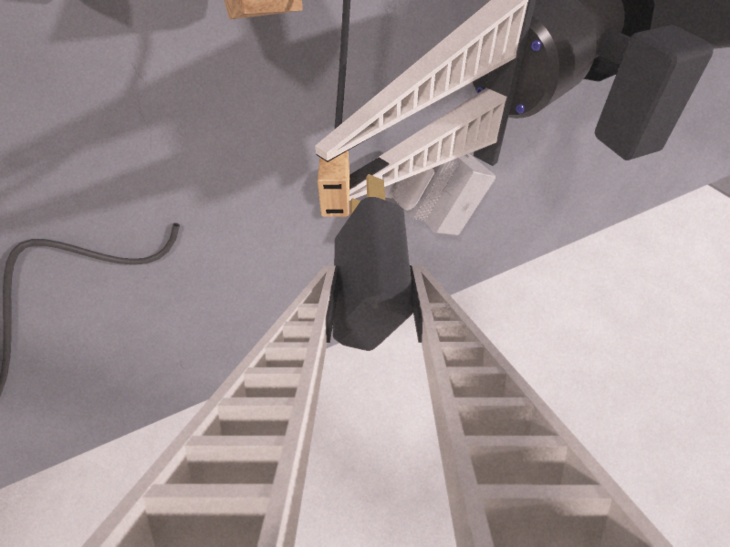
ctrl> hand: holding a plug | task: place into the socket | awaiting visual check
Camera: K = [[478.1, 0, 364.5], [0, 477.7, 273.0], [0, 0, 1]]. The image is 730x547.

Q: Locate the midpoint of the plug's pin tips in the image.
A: (366, 189)
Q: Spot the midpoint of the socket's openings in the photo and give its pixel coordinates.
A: (333, 199)
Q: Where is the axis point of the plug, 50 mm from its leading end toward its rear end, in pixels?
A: (371, 303)
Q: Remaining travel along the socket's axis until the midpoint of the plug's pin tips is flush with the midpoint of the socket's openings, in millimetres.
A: 8.4 mm
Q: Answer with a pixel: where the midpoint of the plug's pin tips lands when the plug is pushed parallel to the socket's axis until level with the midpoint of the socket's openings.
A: (366, 175)
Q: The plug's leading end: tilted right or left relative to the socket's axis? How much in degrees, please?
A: Left, 1 deg
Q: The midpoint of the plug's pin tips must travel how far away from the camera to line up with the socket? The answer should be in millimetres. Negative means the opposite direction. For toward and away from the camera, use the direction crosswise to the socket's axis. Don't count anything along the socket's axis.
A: 12.4
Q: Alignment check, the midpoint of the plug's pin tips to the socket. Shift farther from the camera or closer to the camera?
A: Farther
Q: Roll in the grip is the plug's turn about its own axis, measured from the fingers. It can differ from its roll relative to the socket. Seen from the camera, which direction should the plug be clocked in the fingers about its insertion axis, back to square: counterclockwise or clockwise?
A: counterclockwise
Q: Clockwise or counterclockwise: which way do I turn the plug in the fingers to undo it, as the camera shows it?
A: counterclockwise
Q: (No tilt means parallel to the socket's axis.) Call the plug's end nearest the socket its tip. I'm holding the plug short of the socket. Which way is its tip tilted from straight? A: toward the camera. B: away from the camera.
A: A
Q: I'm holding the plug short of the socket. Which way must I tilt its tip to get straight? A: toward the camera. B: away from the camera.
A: B
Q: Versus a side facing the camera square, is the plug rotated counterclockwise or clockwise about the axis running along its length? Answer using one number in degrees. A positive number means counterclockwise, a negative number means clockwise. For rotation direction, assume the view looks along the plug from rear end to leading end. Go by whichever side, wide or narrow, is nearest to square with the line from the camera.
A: -29
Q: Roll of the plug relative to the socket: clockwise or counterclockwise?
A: Clockwise
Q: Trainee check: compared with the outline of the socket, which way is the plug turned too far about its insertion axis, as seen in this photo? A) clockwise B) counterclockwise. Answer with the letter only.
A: A
